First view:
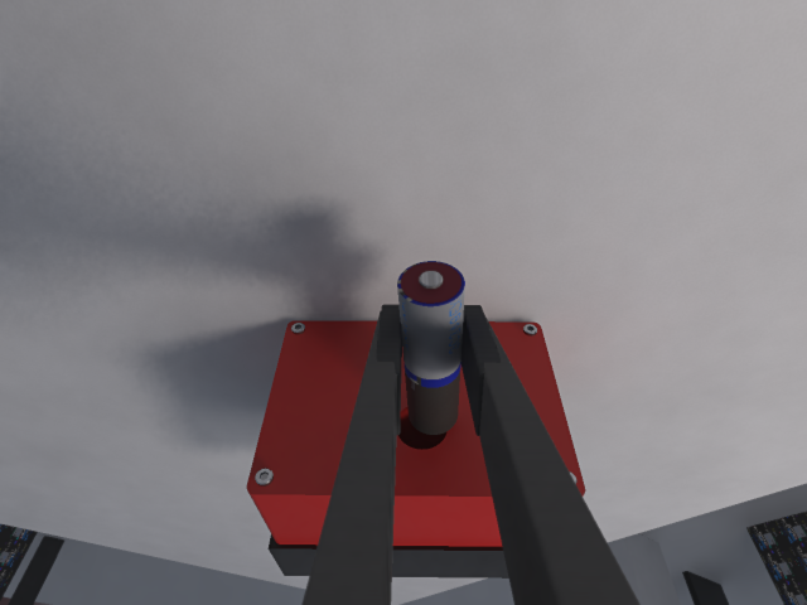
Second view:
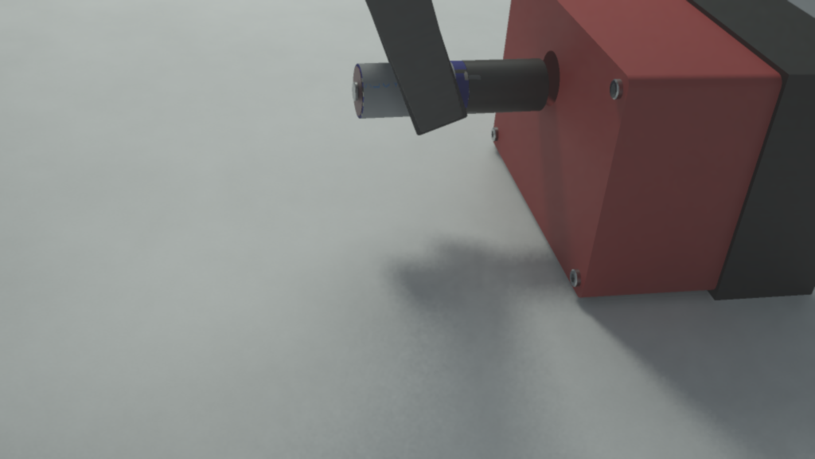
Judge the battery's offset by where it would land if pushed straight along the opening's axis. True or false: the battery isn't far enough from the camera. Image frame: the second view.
False

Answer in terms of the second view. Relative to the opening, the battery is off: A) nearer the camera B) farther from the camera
B

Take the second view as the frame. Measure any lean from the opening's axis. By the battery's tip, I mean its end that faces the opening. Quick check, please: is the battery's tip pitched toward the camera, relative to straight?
No

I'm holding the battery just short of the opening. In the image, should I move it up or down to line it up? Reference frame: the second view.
up

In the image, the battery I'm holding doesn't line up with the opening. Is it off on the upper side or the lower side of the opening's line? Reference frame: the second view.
lower
